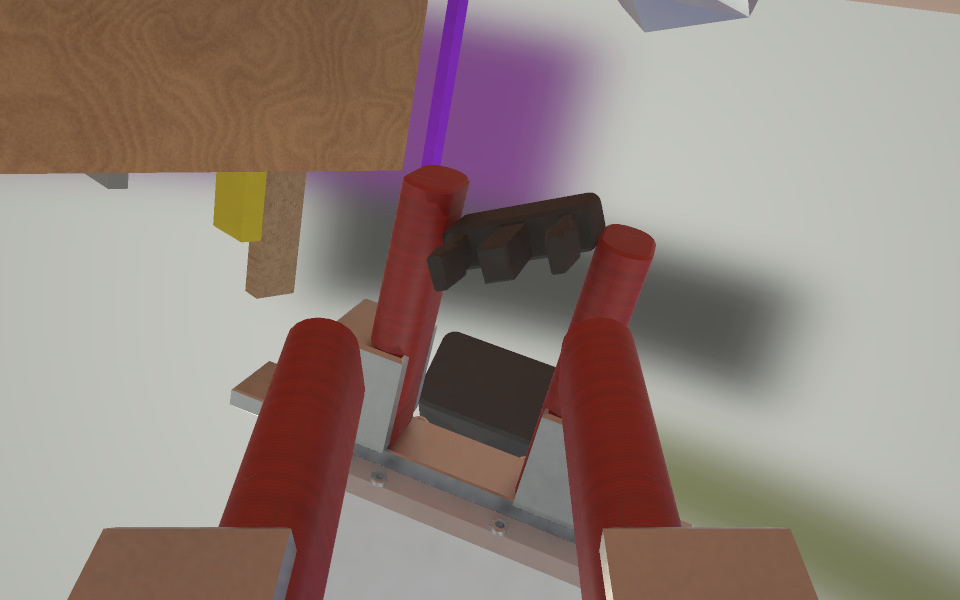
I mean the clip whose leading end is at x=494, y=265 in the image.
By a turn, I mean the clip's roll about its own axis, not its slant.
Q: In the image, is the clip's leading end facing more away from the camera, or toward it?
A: toward
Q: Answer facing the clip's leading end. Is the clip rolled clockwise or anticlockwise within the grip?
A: anticlockwise
